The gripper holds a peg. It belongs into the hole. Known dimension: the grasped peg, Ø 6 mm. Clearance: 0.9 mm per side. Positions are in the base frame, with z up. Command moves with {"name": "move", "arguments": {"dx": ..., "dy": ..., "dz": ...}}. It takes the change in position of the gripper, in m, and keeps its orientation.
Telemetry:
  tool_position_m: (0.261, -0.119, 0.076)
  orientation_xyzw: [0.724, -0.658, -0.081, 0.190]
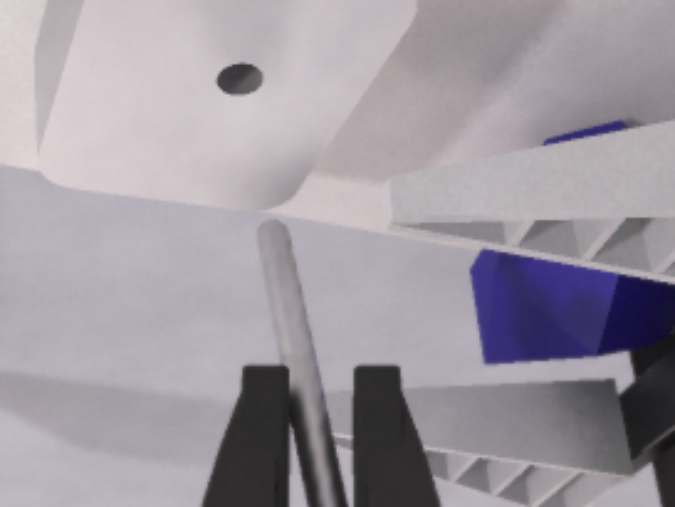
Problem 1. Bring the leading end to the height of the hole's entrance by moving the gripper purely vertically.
{"name": "move", "arguments": {"dx": 0.000, "dy": 0.000, "dz": -0.016}}

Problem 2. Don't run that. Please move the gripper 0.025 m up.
{"name": "move", "arguments": {"dx": 0.000, "dy": 0.000, "dz": 0.025}}
